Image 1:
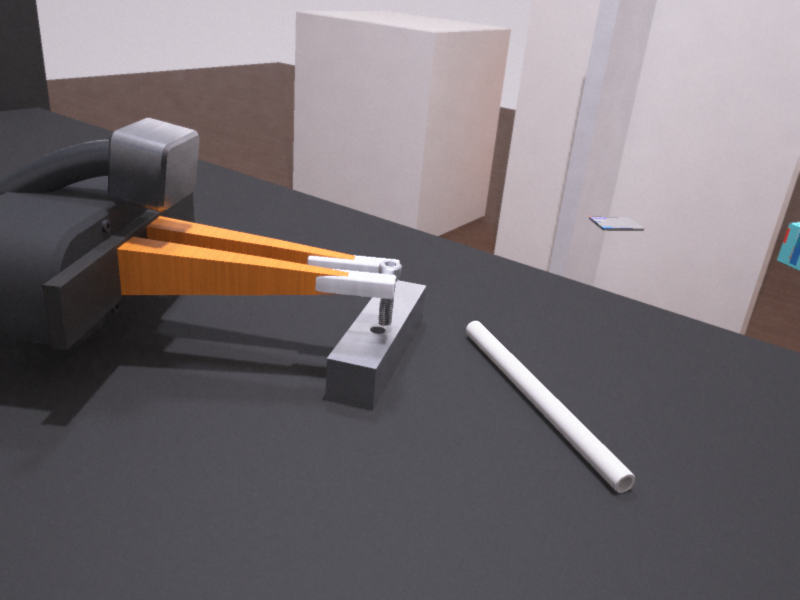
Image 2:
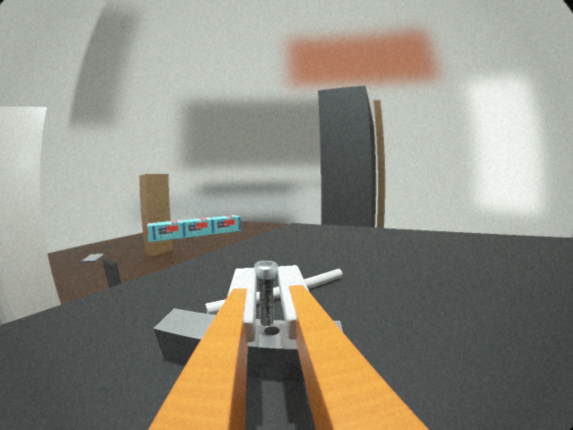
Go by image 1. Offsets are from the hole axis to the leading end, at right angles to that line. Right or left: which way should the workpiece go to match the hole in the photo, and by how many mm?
Left, 3 mm

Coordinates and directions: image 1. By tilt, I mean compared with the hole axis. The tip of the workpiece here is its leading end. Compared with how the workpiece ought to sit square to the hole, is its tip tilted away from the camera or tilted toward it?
Away from the camera

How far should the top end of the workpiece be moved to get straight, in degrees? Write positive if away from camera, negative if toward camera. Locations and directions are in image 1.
+1.8°

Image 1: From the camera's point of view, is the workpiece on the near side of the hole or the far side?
The far side.

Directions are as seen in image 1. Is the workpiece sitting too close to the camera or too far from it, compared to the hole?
Too far

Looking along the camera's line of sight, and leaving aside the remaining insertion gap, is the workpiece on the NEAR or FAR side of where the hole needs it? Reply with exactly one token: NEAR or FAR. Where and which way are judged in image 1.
FAR
